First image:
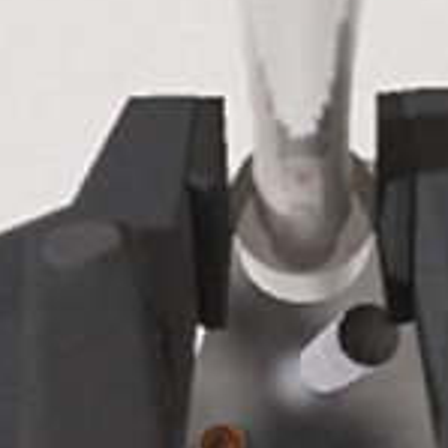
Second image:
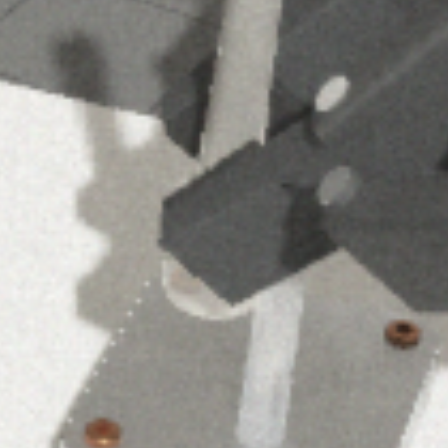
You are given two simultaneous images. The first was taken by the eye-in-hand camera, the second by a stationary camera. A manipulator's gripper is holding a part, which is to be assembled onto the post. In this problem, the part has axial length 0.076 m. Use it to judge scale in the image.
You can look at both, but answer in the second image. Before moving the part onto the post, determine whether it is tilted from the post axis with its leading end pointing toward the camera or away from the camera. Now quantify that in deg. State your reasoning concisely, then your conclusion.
If it were straight, the part would be seen about 55° from end-on
It's seen about 47° from end-on
Its tail end leans 55 - 47 = 8° toward the camera, so its leading end points away from the camera
Final answer: Away, 8°
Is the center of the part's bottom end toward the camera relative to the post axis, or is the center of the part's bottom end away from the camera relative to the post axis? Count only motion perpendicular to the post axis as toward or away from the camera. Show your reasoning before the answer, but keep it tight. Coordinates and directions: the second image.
The second image: leading end at [212, 286], post at [284, 270]
The first image: leading end at [304, 236], post at [368, 334]
Let g be the gap along the axis, d the offset away from the second image's camera, and s the offset to the right in the second image
s ≈ -8.6 mm
In the second image it looks -3.1 mm out along the axis: 0.83 g + 0.56 d + 0.01 s = -3.1
In the first image it looks -11.0 mm across the axis (down is positive): 0.63 d + 0.77 s = -11.0
Solving: g = 1.1 mm, d = -6.9 mm
Final answer: Toward
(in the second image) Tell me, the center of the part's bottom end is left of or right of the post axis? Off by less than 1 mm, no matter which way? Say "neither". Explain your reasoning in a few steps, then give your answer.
Leading end at [212, 286], post at [284, 270]
Gap along the axis ≈ 1.0 mm
Pushed straight on, it lands at [211, 292]
Its miss has a component of 68.5 px left
Scale that way ≈ 8.01 px/mm
Offset = 68.5 / 8.01 = 8.6 mm
Final answer: Left
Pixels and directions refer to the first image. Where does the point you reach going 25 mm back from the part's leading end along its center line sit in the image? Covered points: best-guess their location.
[302, 166]
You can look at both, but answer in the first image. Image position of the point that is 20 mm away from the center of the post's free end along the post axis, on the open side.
[416, 300]
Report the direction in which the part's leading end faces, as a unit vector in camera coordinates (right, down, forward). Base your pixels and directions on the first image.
[0.01, 0.26, 0.97]
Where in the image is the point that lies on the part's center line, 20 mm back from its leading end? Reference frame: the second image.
[230, 162]
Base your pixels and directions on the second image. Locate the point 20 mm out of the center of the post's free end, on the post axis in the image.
[304, 134]
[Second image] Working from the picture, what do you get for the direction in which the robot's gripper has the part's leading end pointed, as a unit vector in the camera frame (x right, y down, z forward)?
[-0.03, 0.65, 0.76]
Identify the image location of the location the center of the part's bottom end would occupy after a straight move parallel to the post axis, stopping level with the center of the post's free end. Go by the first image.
[302, 239]
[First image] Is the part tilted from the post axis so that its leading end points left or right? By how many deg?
Right, 8°
